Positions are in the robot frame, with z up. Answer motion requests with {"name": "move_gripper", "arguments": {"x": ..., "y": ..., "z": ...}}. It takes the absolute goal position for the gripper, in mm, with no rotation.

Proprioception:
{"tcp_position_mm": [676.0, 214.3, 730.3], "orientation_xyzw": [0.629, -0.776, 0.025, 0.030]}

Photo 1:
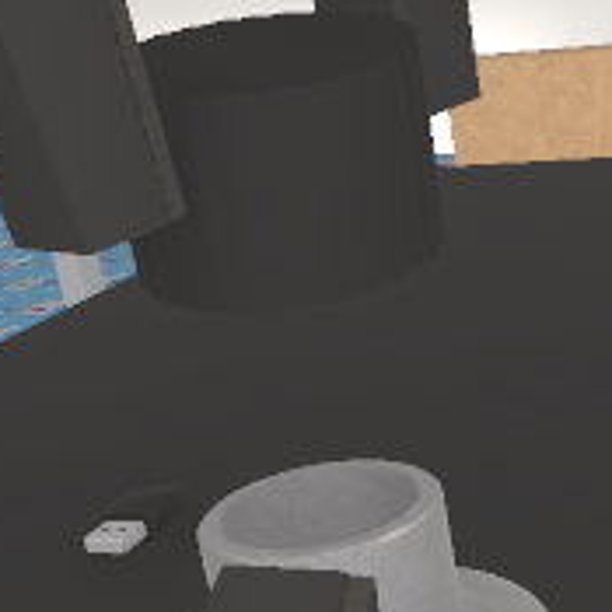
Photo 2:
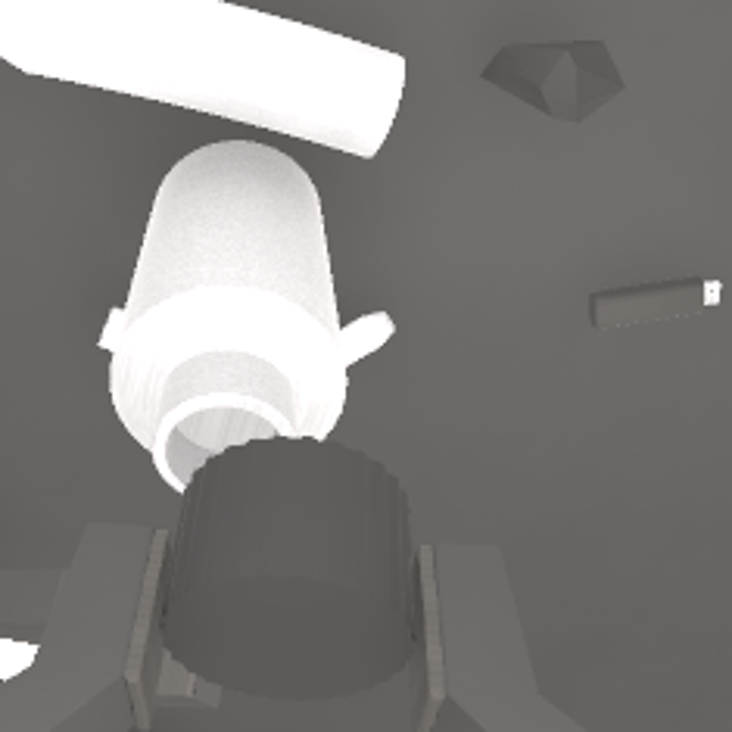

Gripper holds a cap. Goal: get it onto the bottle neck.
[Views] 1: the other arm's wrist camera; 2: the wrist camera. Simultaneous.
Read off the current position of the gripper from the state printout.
[676.0, 214.3, 730.3]
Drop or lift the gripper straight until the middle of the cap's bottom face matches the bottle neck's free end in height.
{"name": "move_gripper", "arguments": {"x": 676.0, "y": 214.3, "z": 705.3}}
